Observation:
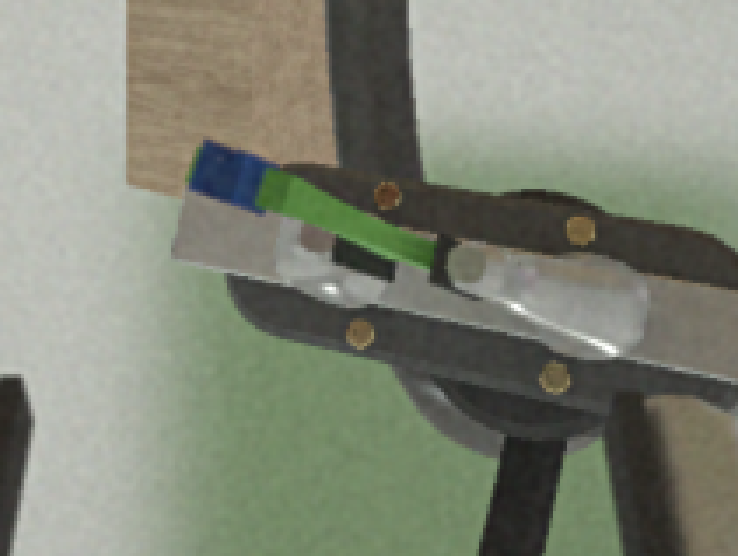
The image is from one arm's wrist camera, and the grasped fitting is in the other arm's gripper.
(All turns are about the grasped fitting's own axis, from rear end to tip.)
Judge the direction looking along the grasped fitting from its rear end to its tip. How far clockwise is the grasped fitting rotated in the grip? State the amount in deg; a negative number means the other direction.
-7
